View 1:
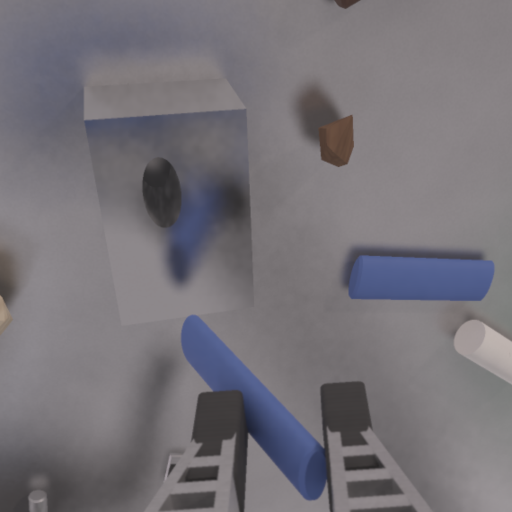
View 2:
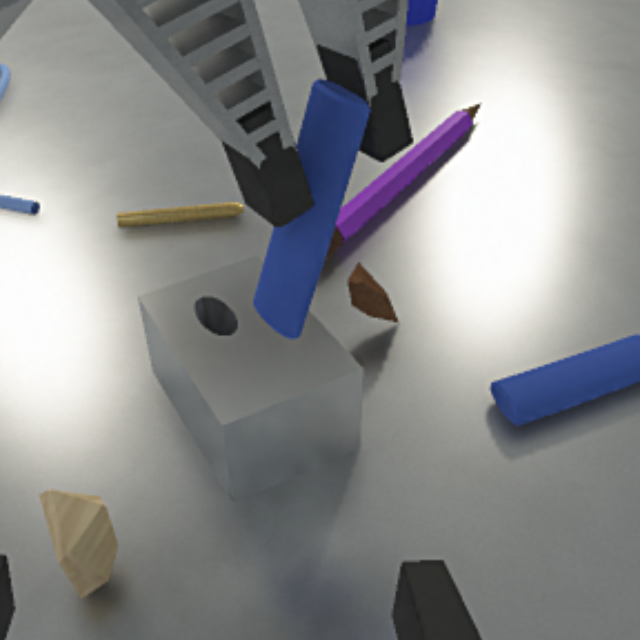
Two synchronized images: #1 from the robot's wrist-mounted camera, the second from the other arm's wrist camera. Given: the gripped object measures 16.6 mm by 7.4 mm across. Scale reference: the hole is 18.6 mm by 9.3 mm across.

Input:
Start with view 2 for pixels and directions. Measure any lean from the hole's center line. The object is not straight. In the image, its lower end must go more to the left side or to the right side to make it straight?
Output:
right
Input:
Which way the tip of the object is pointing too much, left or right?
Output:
It points too much to the left.
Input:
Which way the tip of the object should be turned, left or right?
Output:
It should be turned to the right.
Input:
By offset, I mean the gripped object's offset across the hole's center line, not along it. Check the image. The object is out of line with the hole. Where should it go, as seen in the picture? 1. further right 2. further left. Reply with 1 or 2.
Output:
2
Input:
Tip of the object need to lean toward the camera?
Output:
No
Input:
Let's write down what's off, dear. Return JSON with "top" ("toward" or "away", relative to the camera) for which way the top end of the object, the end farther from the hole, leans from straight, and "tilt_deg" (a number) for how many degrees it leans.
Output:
{"top": "away", "tilt_deg": 6}
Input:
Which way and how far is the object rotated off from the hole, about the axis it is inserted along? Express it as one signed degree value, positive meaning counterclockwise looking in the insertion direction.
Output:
+4°
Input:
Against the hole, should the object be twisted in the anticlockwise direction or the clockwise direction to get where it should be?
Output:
clockwise
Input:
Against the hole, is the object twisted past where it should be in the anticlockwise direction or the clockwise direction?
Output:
anticlockwise
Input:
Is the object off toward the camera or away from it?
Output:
toward
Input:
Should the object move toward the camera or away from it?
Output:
away
